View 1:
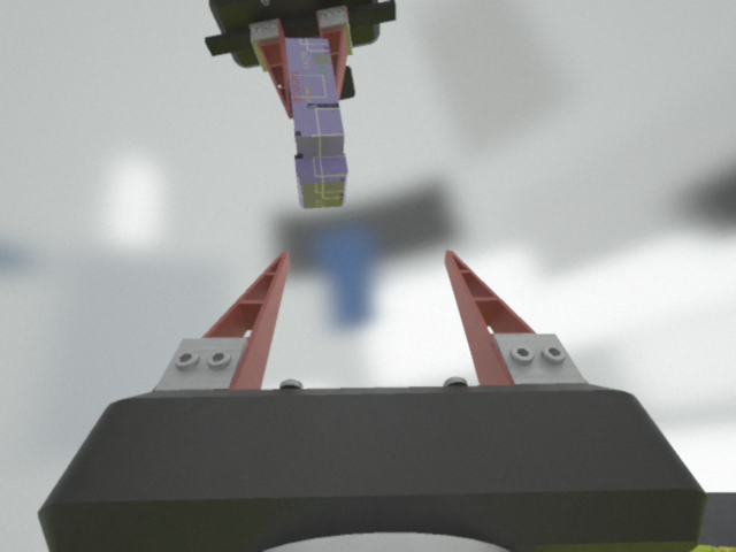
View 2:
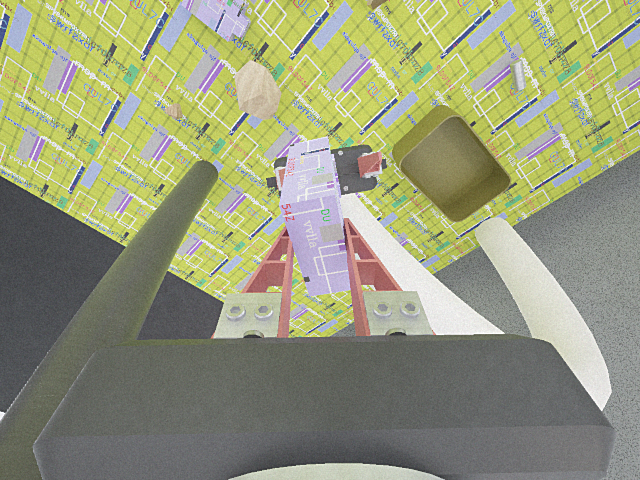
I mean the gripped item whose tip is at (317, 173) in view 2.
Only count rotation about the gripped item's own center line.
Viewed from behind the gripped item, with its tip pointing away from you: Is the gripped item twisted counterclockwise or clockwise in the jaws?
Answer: Counterclockwise
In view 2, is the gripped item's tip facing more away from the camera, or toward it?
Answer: Away
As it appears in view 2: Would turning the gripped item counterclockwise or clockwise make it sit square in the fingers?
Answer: Clockwise
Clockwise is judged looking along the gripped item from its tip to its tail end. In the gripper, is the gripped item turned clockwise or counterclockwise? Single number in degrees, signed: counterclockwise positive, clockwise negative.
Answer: -11.8
